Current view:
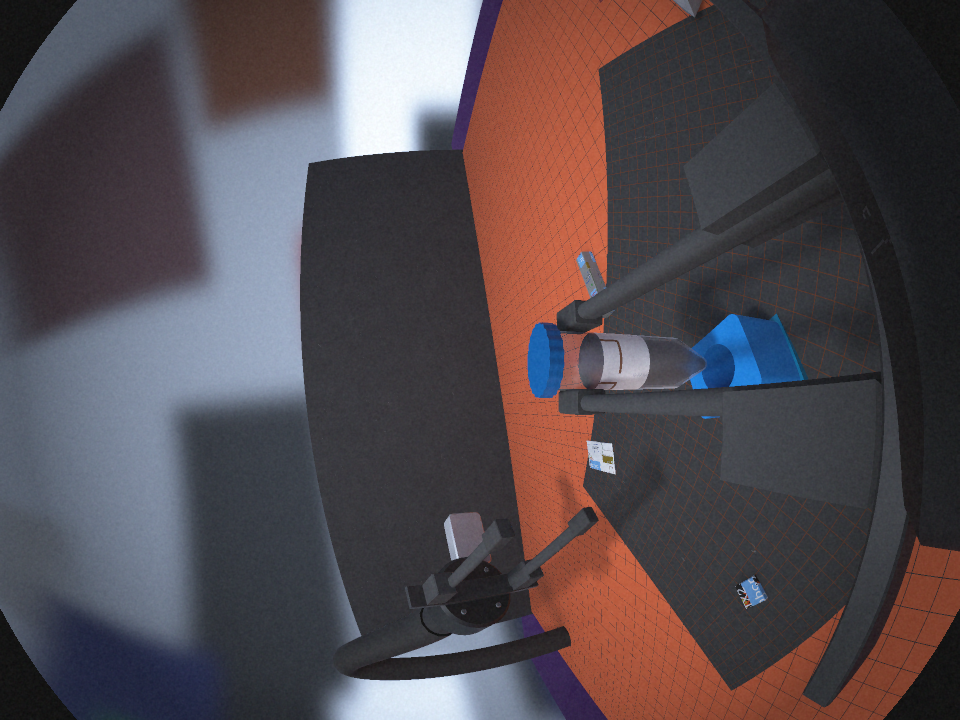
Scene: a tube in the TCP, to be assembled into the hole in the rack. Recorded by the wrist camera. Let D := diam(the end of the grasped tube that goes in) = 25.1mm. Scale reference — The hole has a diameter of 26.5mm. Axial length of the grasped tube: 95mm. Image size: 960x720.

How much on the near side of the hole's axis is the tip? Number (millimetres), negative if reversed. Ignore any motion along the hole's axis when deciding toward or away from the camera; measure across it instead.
-0.2
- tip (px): (703, 363)
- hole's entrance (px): (717, 368)
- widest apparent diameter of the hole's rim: 48 px
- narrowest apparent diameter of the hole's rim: 33 px
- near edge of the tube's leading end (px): (707, 363)
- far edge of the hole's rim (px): (701, 367)
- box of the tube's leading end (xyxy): [699, 357, 707, 369]
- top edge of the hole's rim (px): (717, 344)
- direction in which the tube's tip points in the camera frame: [0.99, 0.02, 0.13]
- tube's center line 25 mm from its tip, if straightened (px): (669, 363)
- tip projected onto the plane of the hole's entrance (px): (717, 364)
